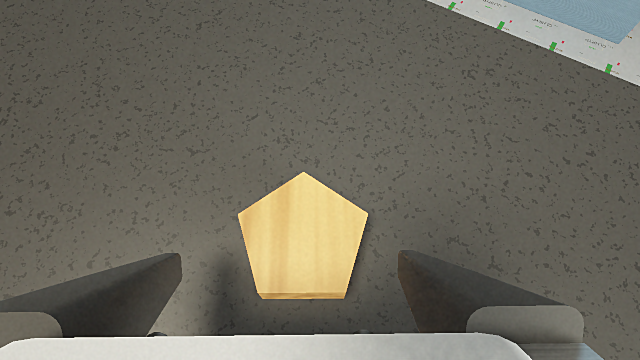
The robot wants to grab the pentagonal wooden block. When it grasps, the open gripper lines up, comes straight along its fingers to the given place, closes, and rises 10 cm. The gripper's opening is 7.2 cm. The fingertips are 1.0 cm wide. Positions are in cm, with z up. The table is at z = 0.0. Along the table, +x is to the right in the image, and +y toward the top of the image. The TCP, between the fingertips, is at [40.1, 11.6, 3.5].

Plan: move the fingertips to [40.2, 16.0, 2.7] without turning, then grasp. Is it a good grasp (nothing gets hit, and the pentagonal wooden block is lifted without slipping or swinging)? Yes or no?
No

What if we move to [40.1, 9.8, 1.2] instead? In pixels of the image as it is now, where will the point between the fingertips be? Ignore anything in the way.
[291, 329]

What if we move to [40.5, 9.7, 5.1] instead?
[298, 319]

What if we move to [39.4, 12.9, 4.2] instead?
[269, 221]

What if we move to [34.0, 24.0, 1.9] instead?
[181, 30]

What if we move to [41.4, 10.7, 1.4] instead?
[327, 300]

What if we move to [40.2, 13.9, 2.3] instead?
[295, 213]

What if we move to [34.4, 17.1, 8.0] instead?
[89, 41]
